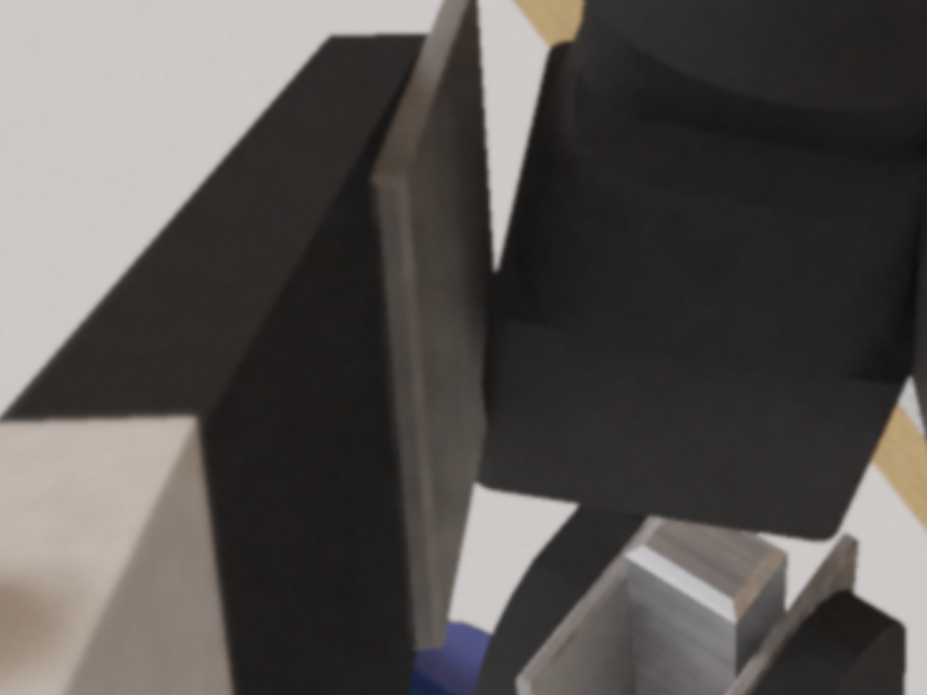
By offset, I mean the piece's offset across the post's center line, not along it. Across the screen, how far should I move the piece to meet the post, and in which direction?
1.6 mm to the right
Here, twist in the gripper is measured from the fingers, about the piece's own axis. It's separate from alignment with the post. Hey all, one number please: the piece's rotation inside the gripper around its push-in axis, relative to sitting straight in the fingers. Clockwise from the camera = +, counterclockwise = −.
8°
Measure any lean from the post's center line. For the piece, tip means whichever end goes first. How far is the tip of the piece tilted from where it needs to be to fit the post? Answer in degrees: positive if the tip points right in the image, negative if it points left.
-9°
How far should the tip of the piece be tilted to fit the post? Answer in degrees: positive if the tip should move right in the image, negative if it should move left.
+9°
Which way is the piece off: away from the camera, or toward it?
toward
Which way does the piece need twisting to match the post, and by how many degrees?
Clockwise, 29°
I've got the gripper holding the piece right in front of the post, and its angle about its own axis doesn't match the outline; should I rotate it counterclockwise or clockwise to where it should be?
Rotate it 29° clockwise.
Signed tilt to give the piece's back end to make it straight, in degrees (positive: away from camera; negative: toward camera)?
+5°
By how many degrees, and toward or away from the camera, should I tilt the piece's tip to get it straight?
5 degrees, toward the camera.
